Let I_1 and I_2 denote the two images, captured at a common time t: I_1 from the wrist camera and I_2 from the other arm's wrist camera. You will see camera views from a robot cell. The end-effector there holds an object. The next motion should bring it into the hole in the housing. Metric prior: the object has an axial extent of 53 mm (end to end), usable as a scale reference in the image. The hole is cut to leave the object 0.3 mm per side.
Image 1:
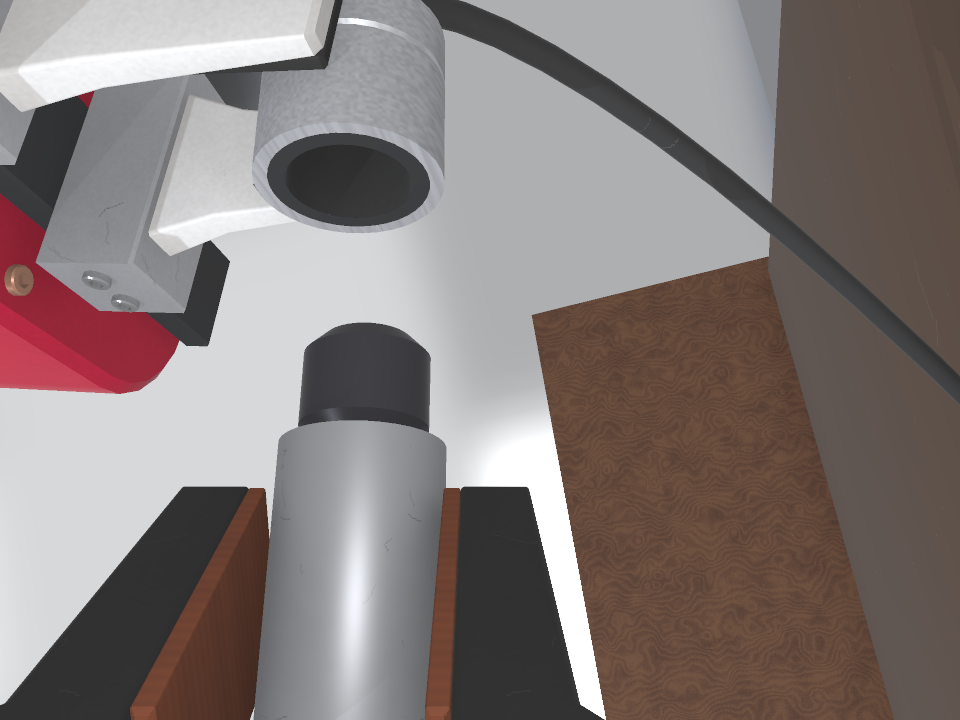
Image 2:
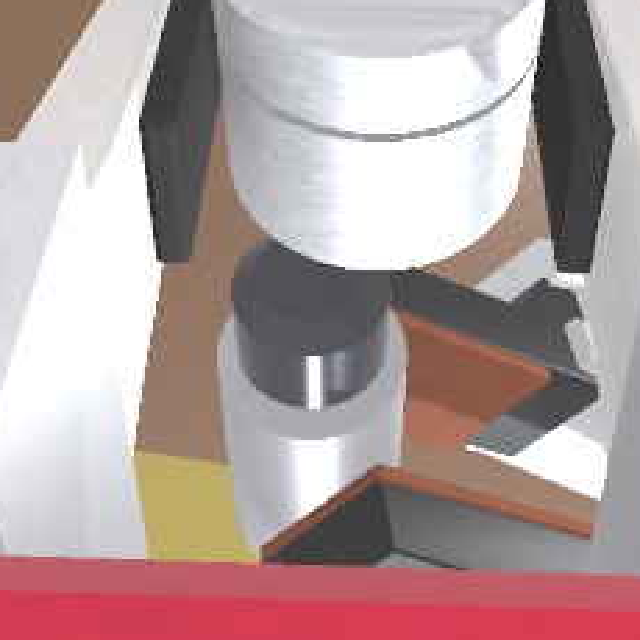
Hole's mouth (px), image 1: [349, 183]
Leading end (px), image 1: [368, 341]
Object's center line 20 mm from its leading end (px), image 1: [360, 496]
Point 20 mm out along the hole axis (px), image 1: [341, 322]
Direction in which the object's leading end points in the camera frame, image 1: [0.00, -0.92, 0.39]
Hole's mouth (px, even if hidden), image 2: [374, 150]
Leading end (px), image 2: [310, 273]
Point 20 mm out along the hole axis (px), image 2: [371, 287]
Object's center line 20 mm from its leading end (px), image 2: [312, 383]
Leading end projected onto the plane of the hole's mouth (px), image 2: [305, 136]
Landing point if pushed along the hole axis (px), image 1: [374, 207]

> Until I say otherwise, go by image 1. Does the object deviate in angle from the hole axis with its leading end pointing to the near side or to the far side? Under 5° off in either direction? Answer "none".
none

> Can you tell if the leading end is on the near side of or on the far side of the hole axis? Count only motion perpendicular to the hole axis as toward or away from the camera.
Far side

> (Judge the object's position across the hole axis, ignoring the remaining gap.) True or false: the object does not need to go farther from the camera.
True

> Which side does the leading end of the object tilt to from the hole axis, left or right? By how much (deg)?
0.6° right

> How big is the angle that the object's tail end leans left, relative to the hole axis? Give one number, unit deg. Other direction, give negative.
0.6

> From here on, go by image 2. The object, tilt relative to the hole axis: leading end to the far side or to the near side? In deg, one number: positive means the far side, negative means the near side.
0.8

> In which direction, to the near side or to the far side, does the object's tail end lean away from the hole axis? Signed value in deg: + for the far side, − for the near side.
-0.8
